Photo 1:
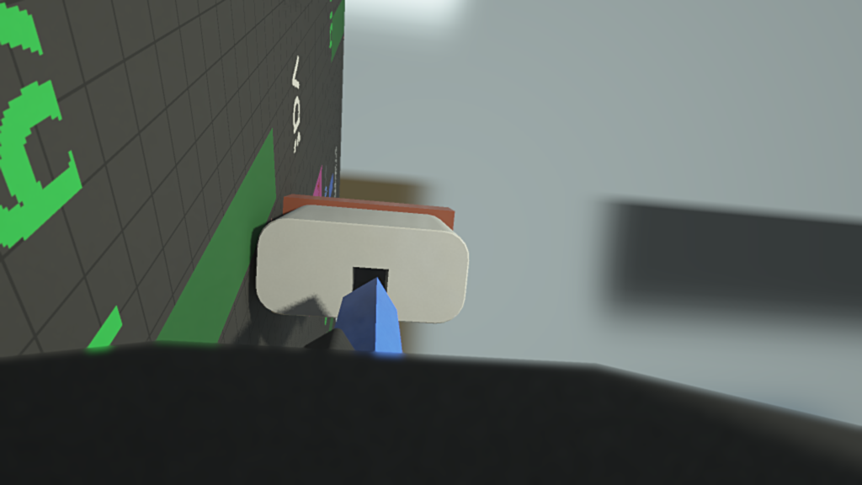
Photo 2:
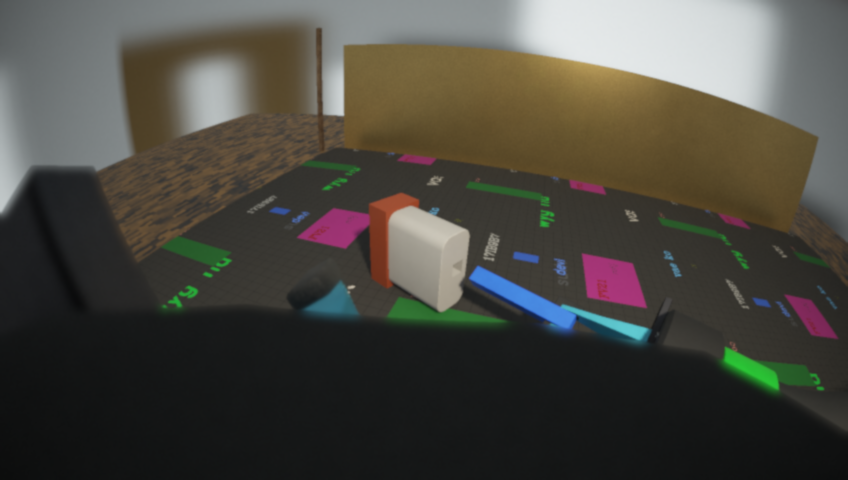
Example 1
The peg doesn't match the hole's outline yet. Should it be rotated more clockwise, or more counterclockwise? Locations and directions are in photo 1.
It should be rotated more clockwise.

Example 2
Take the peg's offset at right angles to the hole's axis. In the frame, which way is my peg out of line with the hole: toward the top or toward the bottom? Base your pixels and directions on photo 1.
bottom
